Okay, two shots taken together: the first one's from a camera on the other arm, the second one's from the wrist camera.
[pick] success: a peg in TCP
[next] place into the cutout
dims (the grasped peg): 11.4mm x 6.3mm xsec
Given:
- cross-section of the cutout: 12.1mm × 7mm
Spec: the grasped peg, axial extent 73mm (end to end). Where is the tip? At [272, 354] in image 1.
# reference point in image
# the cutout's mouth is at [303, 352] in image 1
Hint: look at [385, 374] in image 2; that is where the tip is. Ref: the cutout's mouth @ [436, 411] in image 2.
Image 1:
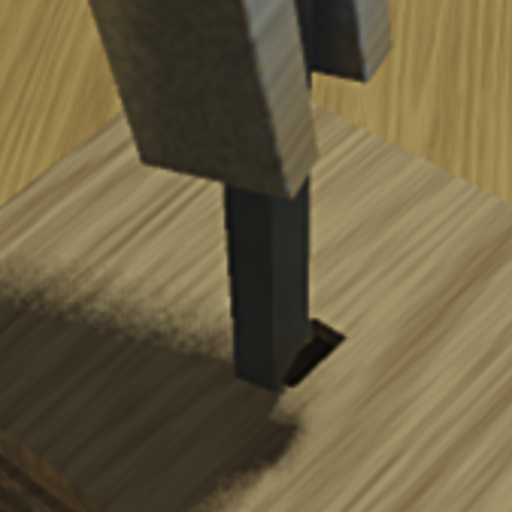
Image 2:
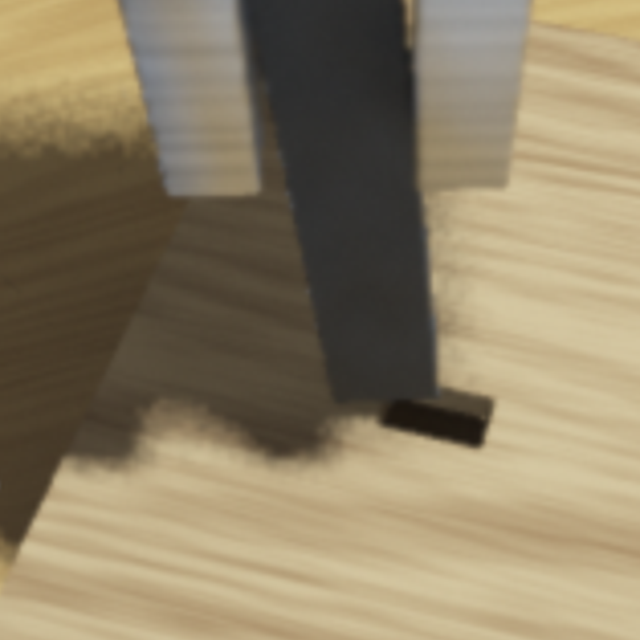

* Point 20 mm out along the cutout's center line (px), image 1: [283, 257]
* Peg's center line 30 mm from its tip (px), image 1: [268, 222]
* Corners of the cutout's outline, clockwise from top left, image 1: [257, 367], [313, 316], [348, 337], [292, 390]
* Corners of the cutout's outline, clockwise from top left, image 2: [391, 373], [497, 398], [481, 450], [373, 425]
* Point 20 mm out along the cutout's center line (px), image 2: [436, 300]
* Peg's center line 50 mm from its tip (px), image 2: [346, 116]
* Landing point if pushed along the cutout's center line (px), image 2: [386, 401]
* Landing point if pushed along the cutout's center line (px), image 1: [277, 377]
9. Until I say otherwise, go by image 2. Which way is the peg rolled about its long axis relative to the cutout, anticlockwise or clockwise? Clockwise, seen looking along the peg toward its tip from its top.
Anticlockwise
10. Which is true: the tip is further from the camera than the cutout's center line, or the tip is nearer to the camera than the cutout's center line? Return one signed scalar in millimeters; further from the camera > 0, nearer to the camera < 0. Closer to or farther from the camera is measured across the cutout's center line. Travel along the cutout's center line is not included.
2
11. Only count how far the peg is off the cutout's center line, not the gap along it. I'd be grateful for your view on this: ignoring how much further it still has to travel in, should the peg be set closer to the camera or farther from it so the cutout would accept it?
closer
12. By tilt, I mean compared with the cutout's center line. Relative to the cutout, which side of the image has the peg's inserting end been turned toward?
Right
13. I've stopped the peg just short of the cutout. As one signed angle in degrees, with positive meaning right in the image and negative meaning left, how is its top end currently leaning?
-2.6°
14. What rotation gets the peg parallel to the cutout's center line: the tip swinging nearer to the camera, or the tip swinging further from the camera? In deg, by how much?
Nearer, 9.5 degrees
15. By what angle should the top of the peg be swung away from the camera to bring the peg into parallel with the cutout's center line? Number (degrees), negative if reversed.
9.5
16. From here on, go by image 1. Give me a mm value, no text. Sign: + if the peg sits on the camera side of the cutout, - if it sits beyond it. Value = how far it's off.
3
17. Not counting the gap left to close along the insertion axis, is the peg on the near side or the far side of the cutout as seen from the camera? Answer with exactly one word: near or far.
near
